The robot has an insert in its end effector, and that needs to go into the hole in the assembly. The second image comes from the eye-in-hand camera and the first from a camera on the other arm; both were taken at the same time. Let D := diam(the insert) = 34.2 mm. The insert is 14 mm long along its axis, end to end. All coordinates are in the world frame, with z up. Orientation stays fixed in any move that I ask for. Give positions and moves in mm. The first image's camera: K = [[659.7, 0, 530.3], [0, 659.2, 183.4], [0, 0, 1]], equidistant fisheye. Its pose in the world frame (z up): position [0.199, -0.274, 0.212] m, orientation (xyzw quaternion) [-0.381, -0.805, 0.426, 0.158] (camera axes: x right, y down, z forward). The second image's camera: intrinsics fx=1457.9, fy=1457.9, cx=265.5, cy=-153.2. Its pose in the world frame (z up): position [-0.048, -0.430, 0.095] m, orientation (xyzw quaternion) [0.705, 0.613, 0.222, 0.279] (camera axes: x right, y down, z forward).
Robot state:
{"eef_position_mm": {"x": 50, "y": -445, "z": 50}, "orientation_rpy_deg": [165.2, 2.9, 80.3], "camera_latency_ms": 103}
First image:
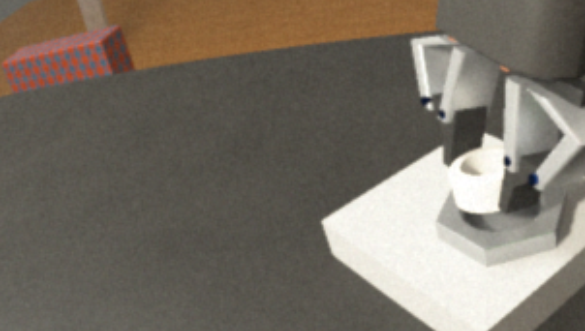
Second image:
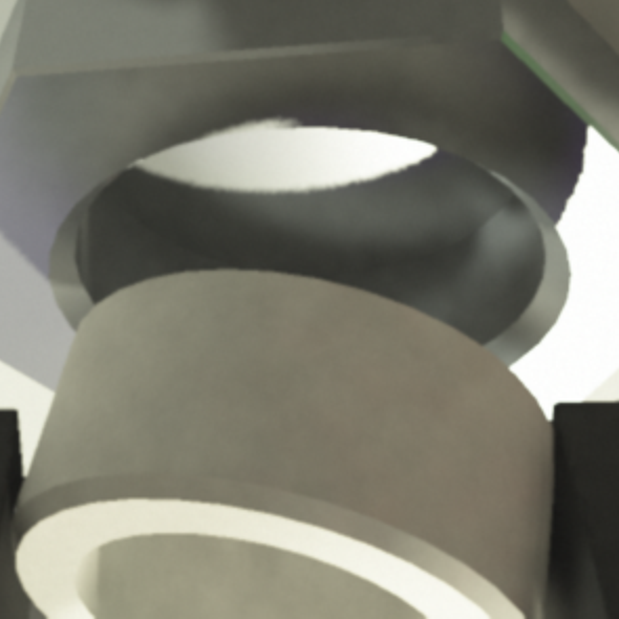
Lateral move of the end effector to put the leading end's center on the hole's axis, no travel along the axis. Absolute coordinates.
{"x": 47, "y": -445, "z": 50}
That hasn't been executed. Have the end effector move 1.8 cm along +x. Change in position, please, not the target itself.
{"x": 18, "y": 0, "z": 0}
